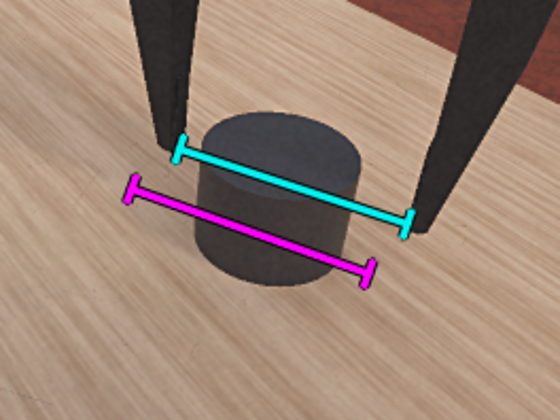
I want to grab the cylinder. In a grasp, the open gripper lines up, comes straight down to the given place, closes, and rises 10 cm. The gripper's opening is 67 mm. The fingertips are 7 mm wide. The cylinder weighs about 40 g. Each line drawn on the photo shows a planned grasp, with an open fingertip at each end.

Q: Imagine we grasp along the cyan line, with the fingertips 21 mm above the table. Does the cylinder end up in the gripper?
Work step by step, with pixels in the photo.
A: Open fingertips: (179, 149) and (407, 224)
Way in: clear.
The fingers overlap it by 9 mm from their tips.
Width at the pads: 43 mm
Once gripped, the pads press on it head-on.
Weight: about 40 g
Center of mass: (274, 195), 2 mm horizontally from the middle of where it's gripped
The pads can hold that.
Answer: Yes
